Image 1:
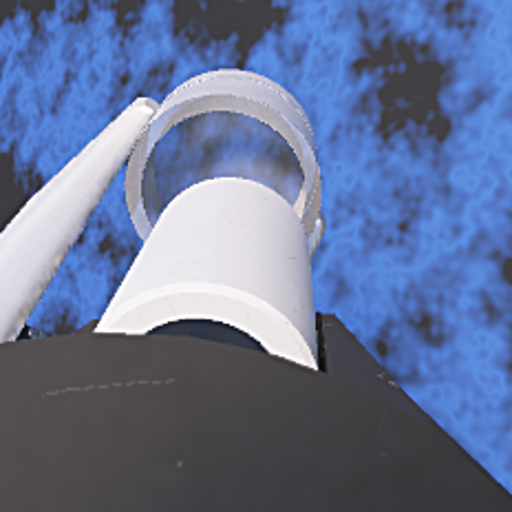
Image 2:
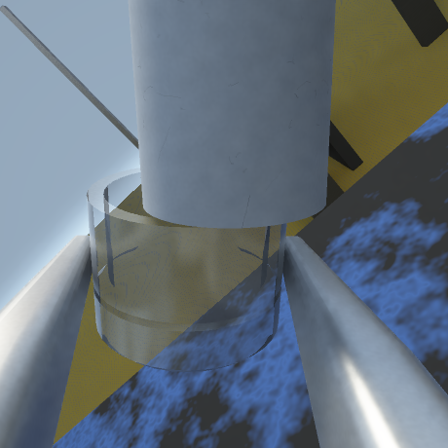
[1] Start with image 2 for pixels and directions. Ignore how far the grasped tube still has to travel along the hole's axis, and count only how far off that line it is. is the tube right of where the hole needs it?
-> yes
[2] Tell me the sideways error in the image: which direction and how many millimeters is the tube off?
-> Right, 9.2 mm
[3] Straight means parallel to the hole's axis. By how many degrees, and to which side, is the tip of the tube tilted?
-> 3° to the right
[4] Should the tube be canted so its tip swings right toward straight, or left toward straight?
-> Left
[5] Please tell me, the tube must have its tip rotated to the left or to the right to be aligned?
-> To the left.
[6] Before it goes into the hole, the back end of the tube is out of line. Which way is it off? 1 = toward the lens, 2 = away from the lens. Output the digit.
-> 2
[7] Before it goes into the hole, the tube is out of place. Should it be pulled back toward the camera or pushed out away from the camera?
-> Pushed out
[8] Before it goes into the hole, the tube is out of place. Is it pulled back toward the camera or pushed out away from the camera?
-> Pulled back
